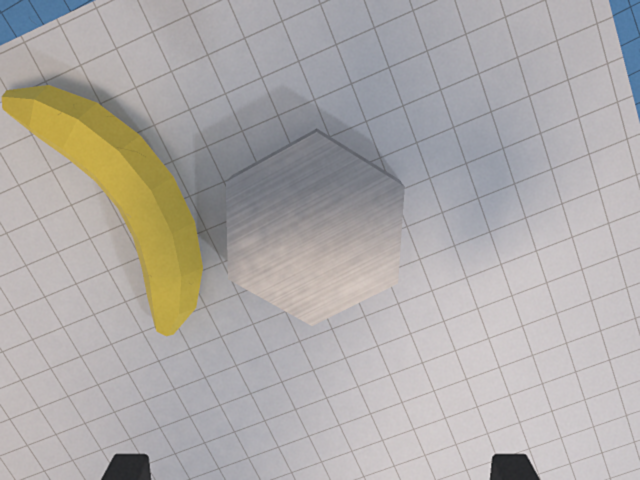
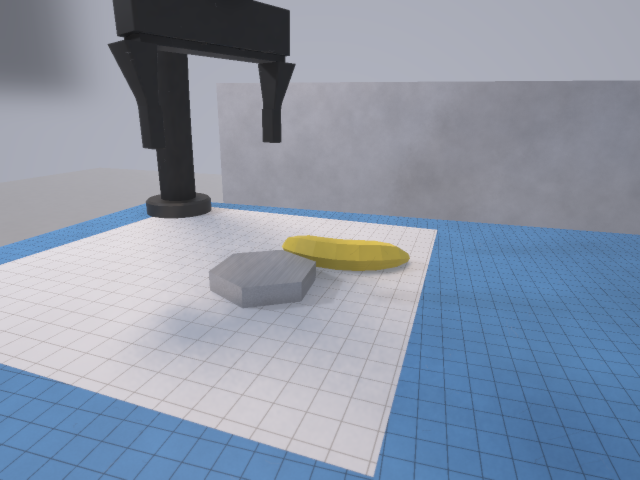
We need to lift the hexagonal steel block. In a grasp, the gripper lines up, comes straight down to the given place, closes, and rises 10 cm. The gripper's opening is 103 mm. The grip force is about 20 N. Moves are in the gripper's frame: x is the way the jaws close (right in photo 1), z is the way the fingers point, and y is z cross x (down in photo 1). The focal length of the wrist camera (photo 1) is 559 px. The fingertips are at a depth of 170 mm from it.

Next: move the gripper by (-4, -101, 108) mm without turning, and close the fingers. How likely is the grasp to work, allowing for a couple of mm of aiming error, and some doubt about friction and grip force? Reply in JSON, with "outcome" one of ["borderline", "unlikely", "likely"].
{"outcome": "unlikely"}

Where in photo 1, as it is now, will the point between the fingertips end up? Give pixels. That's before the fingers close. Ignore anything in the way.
(310, 111)

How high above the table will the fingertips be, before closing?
5 mm

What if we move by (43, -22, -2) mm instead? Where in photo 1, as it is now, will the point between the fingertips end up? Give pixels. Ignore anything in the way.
(469, 416)

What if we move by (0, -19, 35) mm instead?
(320, 362)

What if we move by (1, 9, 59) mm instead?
(324, 395)

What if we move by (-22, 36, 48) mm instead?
(265, 468)

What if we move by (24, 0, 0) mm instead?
(398, 475)

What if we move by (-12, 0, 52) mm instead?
(289, 383)

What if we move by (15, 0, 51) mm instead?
(359, 386)
